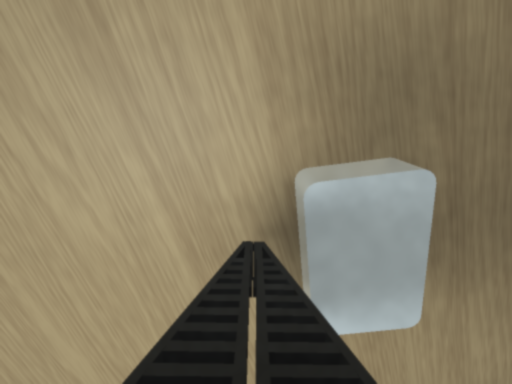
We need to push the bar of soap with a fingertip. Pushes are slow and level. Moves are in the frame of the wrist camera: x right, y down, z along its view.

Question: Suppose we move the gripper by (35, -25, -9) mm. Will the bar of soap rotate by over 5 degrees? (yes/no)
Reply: yes

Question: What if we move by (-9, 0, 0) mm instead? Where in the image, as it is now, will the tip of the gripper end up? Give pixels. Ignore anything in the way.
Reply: (236, 245)
